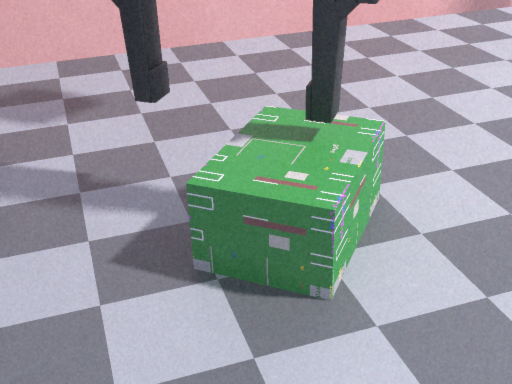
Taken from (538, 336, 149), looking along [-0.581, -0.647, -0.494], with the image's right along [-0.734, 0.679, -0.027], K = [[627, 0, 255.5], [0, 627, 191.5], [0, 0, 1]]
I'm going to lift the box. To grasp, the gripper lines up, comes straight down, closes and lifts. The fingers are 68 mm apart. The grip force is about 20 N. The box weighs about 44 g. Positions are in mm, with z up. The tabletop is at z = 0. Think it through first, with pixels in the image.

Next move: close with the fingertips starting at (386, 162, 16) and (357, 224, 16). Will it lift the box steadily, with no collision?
Open fingertips: (249, 194) and (411, 223)
Their height above the table: 16 mm
Way in: a finger hits the box at (240, 153).
Answer: No
